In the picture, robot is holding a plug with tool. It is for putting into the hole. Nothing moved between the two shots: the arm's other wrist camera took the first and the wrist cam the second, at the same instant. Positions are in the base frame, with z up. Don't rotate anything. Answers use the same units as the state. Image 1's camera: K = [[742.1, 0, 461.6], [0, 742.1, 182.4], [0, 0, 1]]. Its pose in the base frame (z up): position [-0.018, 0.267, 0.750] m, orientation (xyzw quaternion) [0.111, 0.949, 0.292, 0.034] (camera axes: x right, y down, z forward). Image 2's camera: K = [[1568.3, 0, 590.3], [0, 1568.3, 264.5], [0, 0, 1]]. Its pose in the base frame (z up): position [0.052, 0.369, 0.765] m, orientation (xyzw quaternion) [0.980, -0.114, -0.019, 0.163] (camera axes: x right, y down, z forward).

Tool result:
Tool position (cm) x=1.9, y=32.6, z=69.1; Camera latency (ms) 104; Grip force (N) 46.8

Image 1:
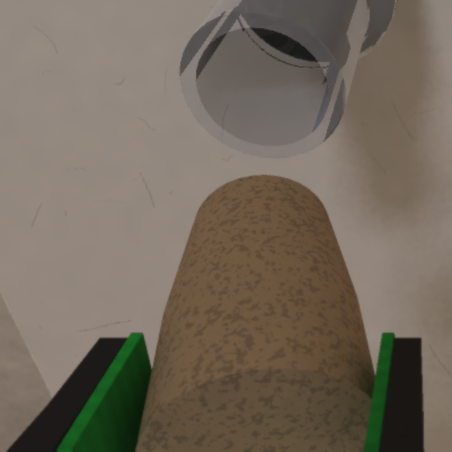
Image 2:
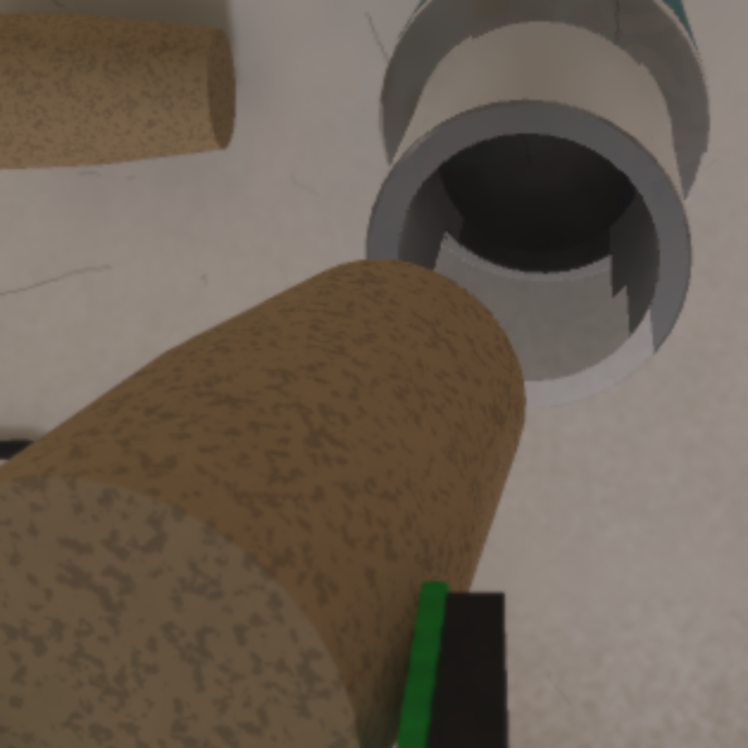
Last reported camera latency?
104 ms
